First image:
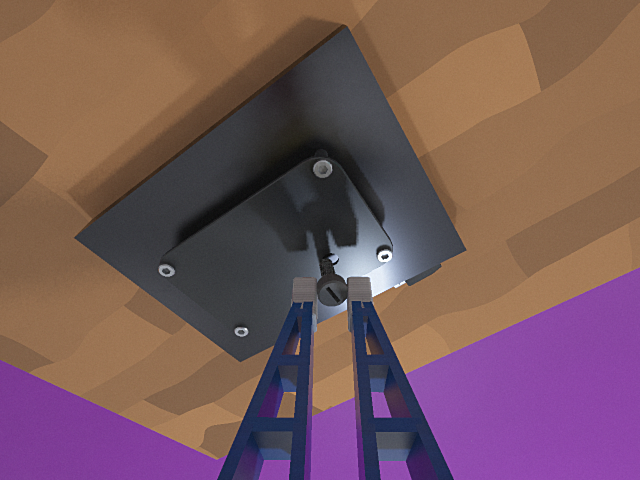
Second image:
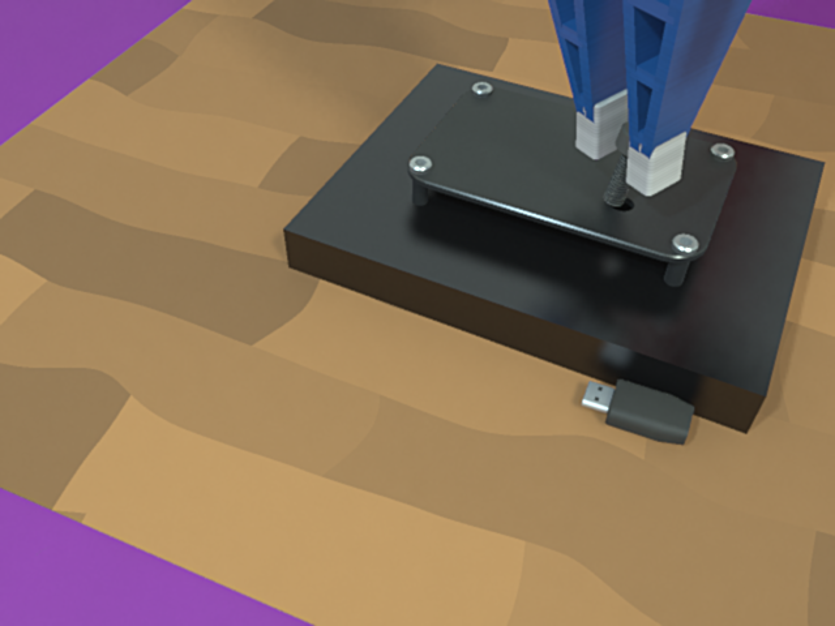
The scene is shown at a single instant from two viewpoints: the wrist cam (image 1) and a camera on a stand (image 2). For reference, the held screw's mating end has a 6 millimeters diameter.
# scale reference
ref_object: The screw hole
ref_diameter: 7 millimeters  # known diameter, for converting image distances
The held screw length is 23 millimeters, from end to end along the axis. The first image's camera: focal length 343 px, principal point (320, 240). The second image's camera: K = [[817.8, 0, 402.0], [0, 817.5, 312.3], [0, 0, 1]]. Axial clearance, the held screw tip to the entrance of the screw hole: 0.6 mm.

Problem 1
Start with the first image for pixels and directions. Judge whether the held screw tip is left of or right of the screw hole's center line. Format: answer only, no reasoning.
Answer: Left
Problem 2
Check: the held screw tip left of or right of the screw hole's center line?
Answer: Left
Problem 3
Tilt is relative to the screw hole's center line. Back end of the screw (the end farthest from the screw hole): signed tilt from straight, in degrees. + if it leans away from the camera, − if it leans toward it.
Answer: -9°
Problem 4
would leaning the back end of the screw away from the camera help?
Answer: yes
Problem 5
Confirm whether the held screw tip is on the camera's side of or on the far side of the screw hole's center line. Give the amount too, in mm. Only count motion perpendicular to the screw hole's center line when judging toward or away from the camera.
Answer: 1.6 mm to the far side
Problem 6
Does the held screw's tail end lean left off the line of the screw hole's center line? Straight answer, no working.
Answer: No
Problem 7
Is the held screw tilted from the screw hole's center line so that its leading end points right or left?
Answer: Left
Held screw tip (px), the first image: (325, 264)
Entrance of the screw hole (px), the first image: (330, 259)
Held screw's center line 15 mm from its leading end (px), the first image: (330, 282)
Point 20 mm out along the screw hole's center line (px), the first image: (334, 292)
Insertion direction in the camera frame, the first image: [-0.04, -0.56, 0.83]
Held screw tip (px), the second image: (612, 200)
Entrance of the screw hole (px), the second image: (622, 203)
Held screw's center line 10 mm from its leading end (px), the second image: (625, 171)
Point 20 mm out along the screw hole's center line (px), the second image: (636, 144)
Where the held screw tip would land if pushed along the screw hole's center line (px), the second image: (612, 201)
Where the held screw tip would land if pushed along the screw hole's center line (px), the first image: (325, 263)
